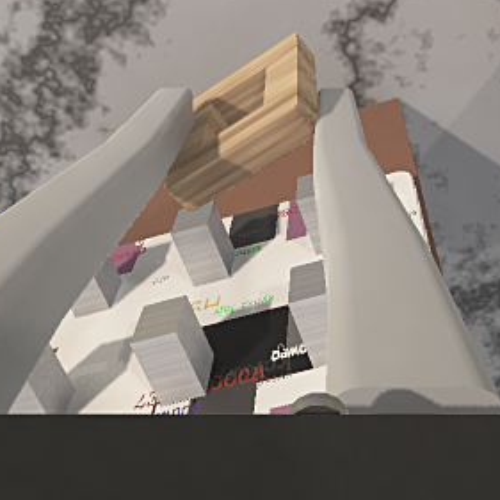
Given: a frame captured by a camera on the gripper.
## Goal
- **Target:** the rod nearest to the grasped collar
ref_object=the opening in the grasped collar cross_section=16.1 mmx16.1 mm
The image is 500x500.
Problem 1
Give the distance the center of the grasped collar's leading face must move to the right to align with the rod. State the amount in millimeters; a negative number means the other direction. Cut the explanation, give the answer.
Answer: -0.5
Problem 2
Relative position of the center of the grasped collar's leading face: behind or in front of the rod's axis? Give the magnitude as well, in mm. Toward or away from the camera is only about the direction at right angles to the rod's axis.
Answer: 1.7 mm behind
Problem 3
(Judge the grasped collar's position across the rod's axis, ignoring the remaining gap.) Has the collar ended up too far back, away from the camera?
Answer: Yes
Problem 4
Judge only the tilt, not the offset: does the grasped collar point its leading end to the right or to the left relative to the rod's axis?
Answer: right
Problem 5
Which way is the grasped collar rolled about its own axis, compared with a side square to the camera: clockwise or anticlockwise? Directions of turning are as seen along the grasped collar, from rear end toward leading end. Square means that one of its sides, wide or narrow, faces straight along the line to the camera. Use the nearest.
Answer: clockwise
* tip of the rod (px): [312, 279]
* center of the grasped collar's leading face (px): [257, 127]
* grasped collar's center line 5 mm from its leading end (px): [243, 112]
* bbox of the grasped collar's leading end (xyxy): [187, 54, 320, 215]
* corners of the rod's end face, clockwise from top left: [290, 267], [335, 256], [335, 291], [287, 303]
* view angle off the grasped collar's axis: 65°
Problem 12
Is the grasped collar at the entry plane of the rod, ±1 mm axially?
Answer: no
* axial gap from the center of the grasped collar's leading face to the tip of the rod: 41.7 mm
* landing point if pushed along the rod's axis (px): [312, 273]
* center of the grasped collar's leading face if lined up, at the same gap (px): [256, 131]
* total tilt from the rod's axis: 19°
